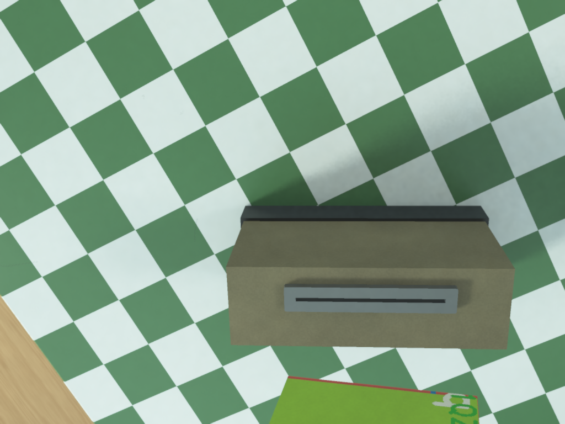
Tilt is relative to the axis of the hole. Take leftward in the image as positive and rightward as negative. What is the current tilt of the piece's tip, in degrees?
-9°
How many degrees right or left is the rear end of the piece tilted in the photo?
9° left.
